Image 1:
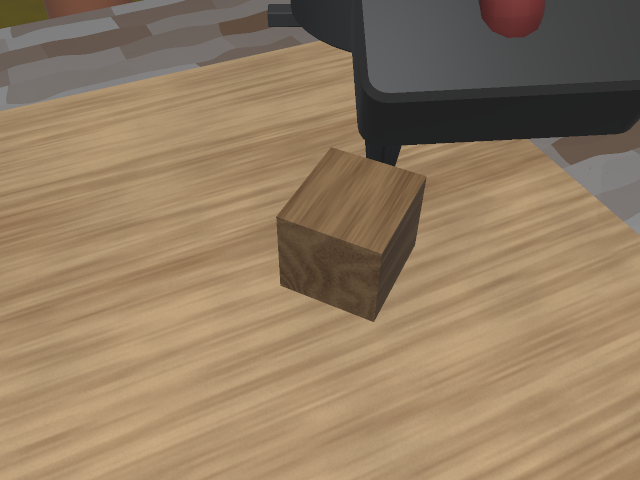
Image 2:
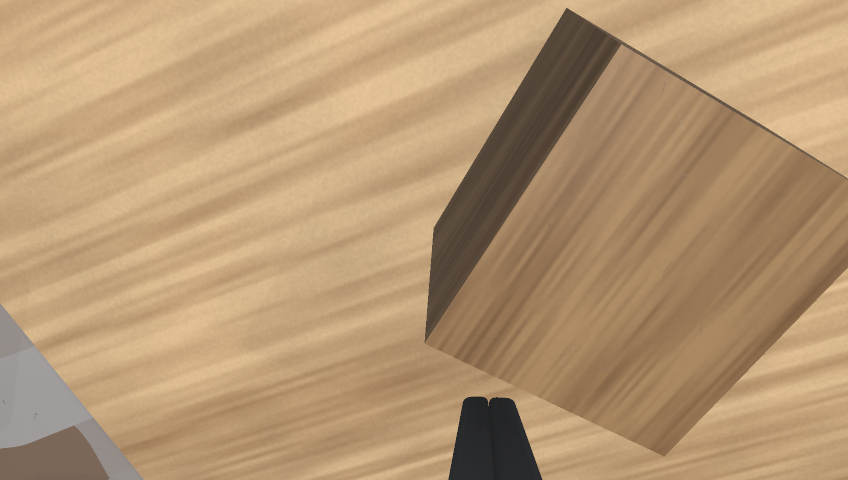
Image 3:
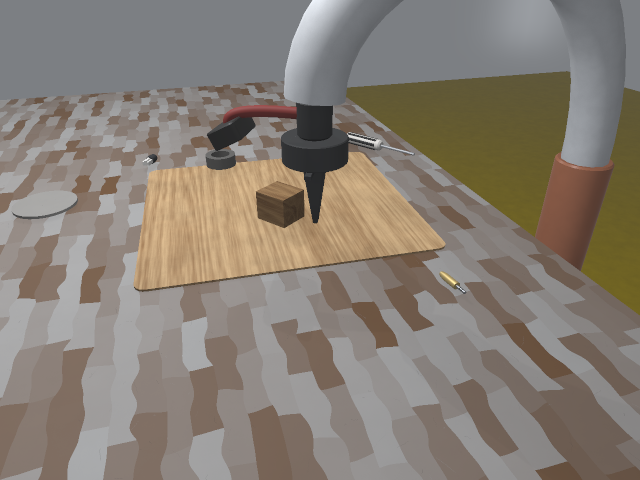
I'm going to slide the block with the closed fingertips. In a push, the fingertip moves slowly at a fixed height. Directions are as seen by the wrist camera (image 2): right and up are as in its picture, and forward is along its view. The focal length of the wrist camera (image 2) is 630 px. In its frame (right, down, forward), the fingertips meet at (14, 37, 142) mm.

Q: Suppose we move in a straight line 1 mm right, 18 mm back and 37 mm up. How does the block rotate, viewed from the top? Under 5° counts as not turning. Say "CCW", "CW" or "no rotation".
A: CW

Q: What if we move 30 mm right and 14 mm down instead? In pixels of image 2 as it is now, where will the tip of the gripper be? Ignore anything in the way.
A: (623, 465)
